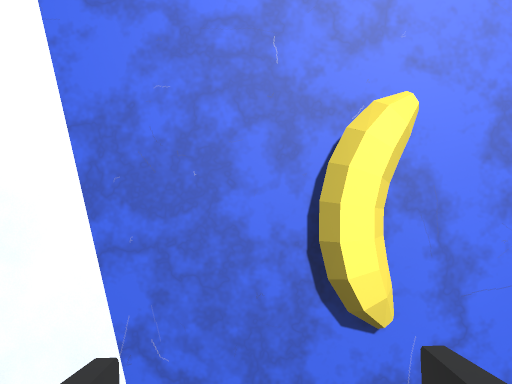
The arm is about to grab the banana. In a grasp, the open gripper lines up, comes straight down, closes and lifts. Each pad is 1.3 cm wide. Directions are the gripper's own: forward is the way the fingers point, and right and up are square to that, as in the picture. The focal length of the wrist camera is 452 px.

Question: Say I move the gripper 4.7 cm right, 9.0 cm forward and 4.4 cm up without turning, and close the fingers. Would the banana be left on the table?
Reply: No

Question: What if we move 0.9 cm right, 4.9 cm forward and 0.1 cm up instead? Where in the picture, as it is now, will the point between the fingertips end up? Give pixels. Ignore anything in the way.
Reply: (290, 320)
